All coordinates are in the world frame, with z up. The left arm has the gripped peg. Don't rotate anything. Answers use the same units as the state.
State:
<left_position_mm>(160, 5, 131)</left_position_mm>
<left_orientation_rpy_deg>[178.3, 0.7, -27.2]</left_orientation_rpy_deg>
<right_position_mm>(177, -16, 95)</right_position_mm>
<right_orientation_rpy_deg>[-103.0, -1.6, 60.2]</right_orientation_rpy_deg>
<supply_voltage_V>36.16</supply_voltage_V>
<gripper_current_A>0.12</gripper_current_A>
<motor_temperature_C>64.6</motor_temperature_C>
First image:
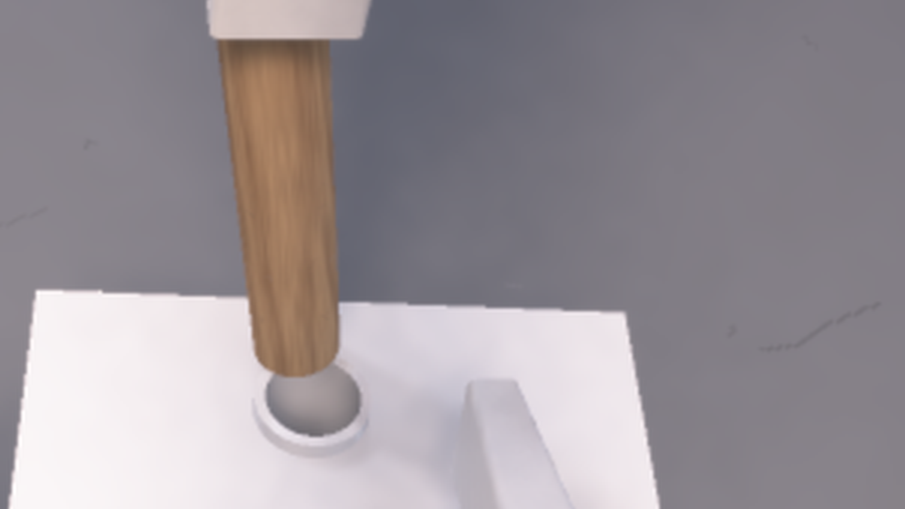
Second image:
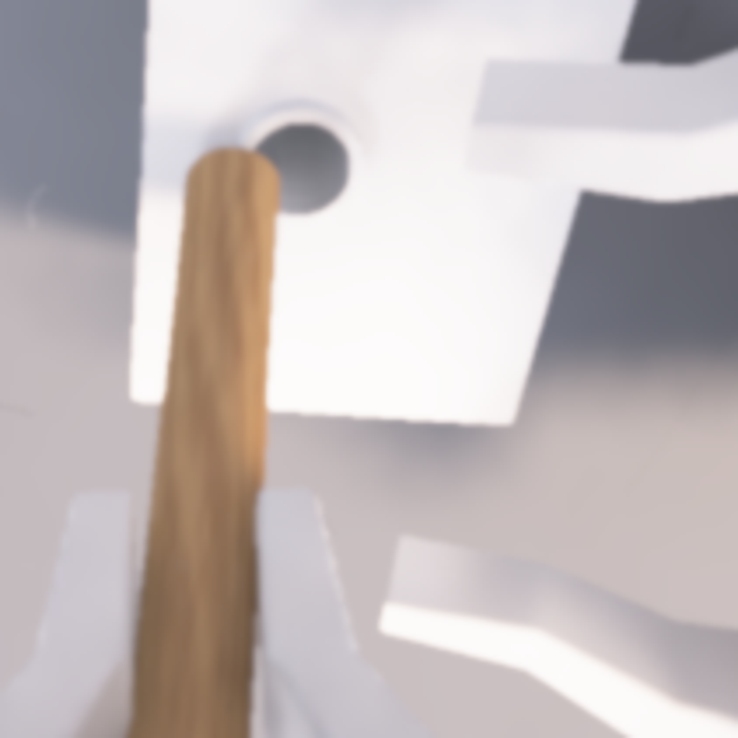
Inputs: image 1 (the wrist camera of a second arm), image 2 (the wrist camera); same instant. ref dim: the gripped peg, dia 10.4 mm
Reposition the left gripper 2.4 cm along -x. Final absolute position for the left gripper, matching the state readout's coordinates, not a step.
(136, 5, 131)
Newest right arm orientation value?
[-103.0, -1.6, 60.2]
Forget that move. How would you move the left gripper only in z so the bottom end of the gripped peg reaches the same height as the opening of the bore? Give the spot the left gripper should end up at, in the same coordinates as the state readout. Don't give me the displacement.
(160, 5, 130)
